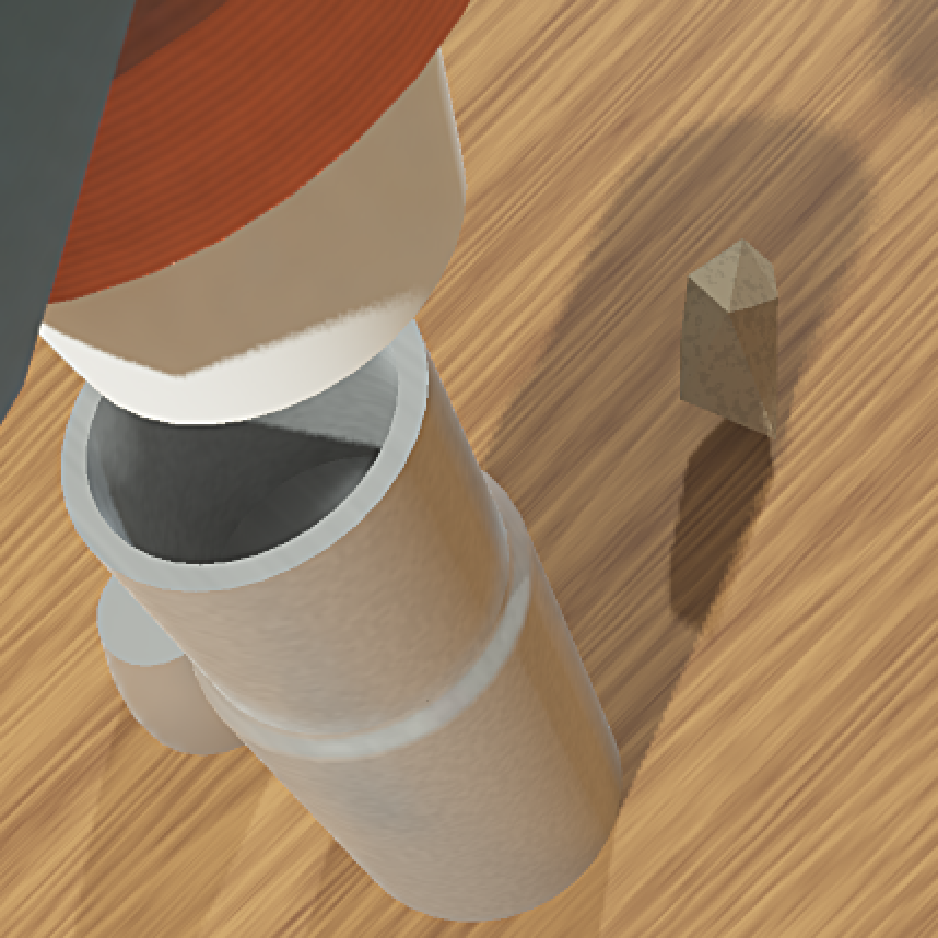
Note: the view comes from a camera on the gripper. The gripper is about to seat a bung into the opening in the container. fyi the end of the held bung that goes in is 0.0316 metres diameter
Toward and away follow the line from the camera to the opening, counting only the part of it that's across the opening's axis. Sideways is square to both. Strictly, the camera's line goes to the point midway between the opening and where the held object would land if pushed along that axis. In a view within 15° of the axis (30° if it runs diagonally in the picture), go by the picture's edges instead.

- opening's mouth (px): (235, 416)
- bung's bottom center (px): (253, 240)
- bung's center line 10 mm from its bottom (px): (193, 131)
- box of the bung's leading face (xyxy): [61, 72, 465, 424]
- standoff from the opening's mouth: 38 mm
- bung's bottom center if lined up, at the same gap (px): (45, 125)
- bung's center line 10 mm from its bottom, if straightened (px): (193, 131)
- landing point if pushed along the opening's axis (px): (412, 533)

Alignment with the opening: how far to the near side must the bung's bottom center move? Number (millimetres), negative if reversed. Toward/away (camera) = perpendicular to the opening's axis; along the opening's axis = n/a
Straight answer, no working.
-22

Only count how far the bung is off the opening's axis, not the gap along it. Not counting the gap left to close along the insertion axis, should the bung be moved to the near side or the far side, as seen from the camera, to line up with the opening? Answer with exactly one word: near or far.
far

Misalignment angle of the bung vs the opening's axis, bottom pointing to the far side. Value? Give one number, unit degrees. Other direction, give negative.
0
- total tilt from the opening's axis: 0 degrees
